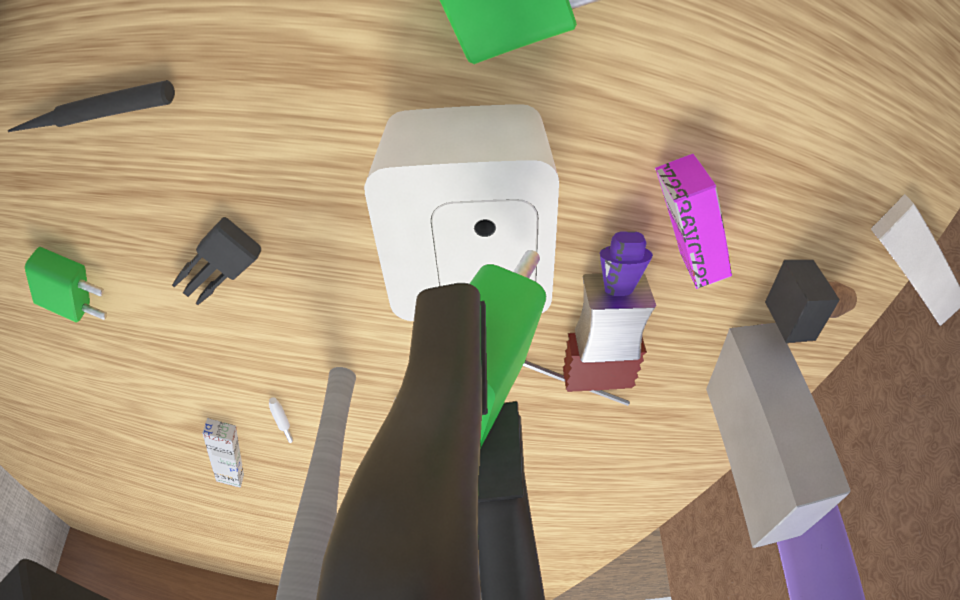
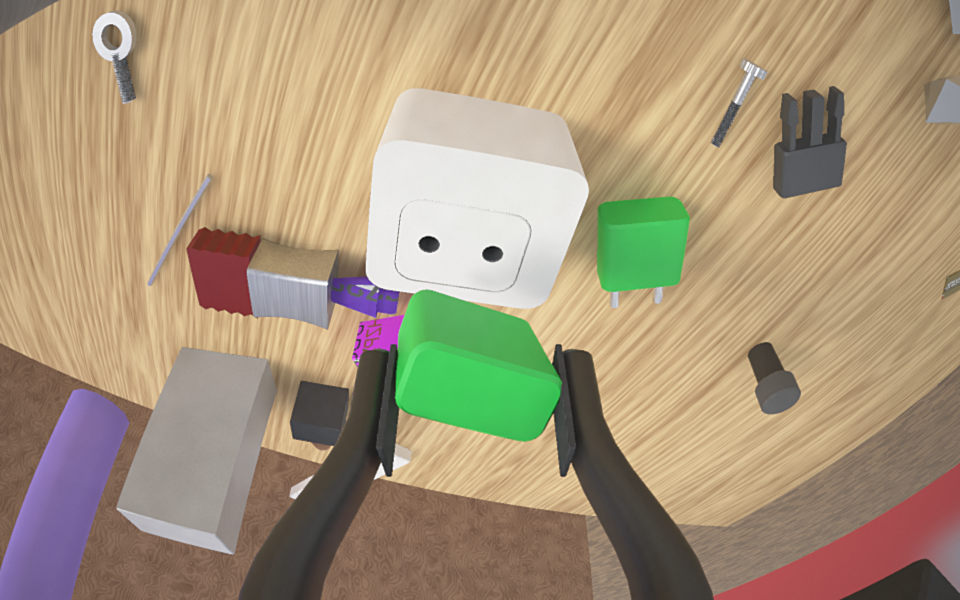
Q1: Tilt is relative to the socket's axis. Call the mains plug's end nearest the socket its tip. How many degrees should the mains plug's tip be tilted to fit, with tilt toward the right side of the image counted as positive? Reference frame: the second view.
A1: 6°

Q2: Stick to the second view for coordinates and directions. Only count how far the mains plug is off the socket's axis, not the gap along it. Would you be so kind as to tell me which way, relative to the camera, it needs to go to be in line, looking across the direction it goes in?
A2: Toward the camera

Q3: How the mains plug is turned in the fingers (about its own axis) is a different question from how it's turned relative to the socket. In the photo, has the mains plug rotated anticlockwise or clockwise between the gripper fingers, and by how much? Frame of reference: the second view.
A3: It has rotated 21° clockwise between the fingers.

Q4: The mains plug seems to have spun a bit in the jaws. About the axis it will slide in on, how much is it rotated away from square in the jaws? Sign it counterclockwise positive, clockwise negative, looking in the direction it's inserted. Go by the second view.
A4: -21°

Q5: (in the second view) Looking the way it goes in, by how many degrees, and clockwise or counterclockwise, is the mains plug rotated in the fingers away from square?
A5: It's rotated 21° clockwise away from square.

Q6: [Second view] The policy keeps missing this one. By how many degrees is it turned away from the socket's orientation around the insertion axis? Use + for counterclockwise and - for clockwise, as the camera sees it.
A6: -11°

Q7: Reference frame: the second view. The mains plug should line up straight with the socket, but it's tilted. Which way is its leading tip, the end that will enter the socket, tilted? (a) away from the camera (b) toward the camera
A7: a

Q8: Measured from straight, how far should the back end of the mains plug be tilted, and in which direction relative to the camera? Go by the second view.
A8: 24°, away from the camera

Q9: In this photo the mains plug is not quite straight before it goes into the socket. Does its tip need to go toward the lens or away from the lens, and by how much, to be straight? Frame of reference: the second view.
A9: Toward the lens, 24°
